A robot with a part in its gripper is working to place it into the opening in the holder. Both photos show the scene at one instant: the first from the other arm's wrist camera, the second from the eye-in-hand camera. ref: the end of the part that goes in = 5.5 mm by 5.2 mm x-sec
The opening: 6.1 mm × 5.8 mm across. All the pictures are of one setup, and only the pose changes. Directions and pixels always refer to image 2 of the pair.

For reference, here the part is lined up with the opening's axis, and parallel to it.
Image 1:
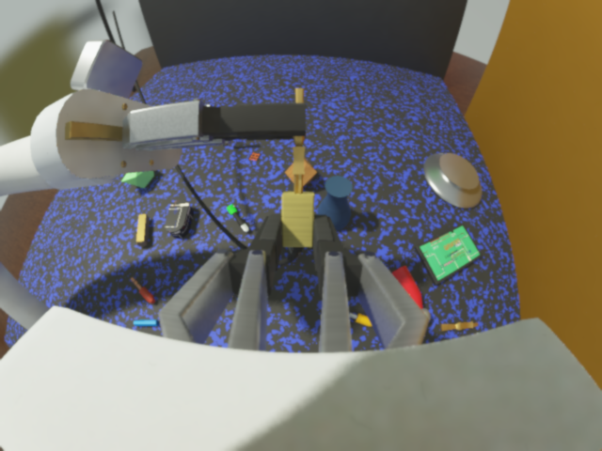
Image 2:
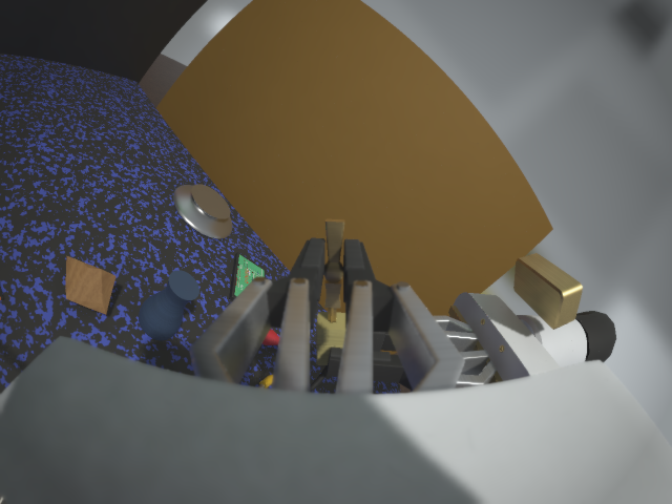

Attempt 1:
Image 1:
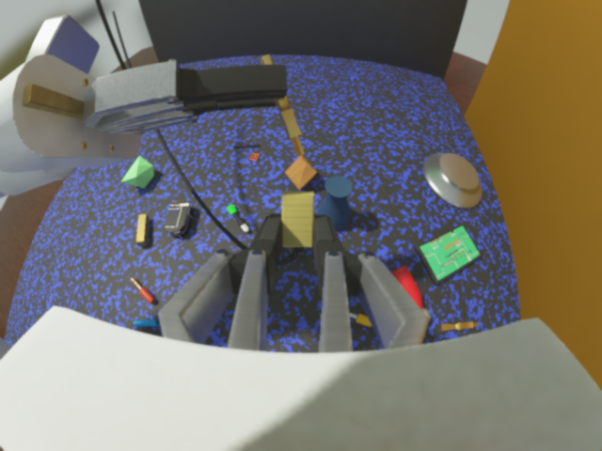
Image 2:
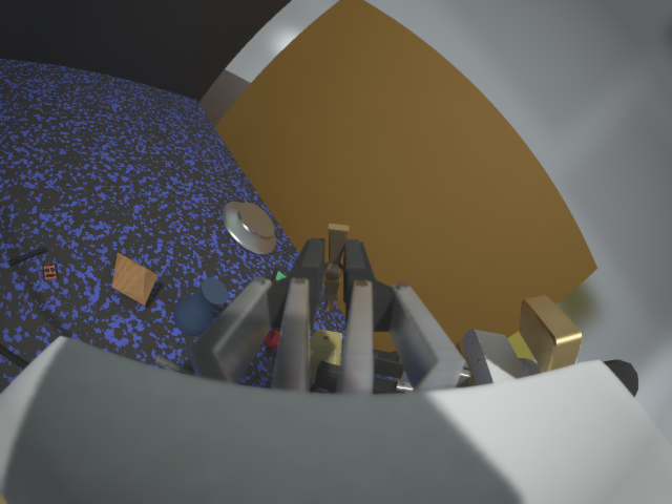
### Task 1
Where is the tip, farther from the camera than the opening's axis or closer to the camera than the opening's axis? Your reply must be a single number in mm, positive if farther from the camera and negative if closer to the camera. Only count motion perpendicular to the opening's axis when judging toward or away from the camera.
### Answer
1
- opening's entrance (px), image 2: [326, 337]
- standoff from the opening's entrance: 23 mm

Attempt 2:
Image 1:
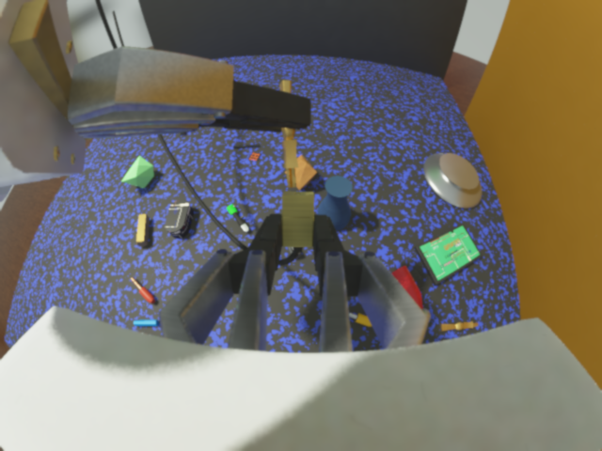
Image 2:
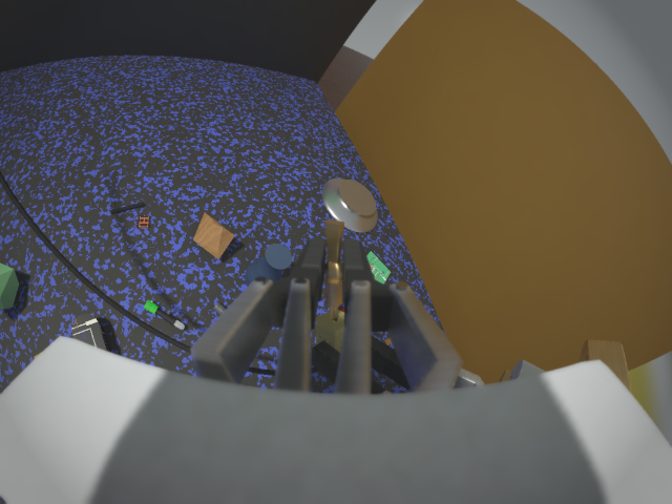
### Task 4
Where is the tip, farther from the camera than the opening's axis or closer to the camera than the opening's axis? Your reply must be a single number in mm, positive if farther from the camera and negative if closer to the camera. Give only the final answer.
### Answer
-4
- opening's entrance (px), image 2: [335, 318]
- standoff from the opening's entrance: 4 mm

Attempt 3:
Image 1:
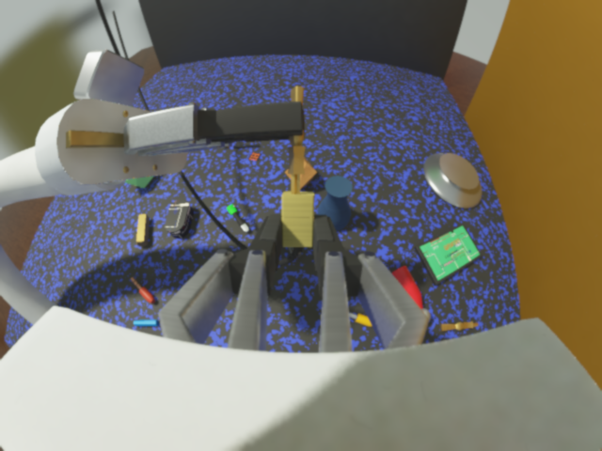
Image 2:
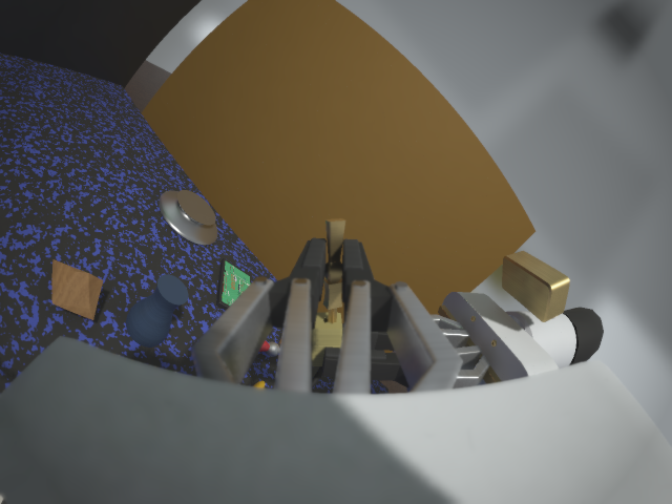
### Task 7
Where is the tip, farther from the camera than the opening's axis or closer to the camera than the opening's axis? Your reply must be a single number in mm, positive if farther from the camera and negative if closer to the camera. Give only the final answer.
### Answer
-1
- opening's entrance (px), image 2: [326, 320]
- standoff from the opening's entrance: 0 mm

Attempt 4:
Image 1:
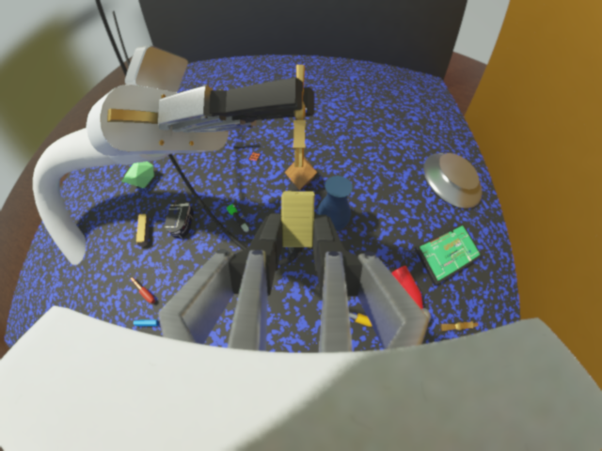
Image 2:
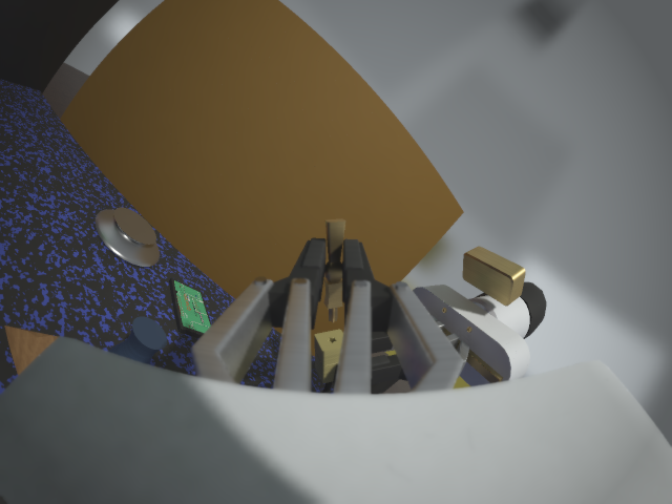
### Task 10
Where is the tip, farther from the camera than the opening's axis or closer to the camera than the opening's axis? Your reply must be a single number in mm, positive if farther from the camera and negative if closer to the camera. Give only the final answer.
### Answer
0
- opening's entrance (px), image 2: [332, 339]
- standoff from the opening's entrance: 16 mm

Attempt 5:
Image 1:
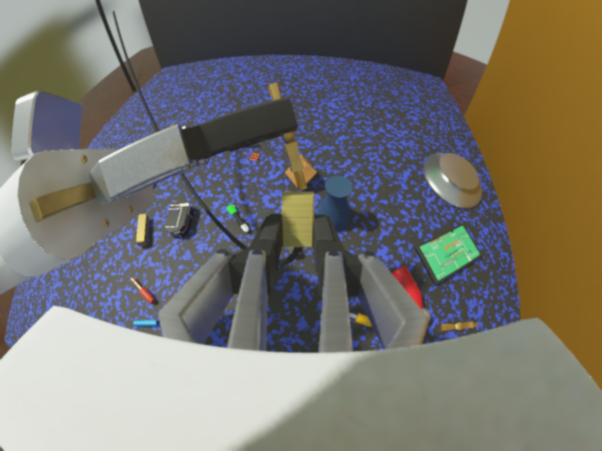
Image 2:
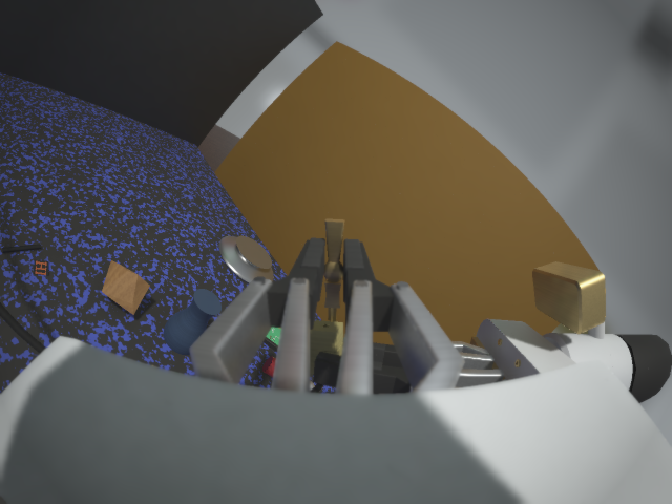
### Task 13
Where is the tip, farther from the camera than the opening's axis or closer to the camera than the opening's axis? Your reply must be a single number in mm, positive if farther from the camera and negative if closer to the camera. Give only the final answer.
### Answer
2
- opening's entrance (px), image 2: [325, 325]
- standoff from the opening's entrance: 3 mm
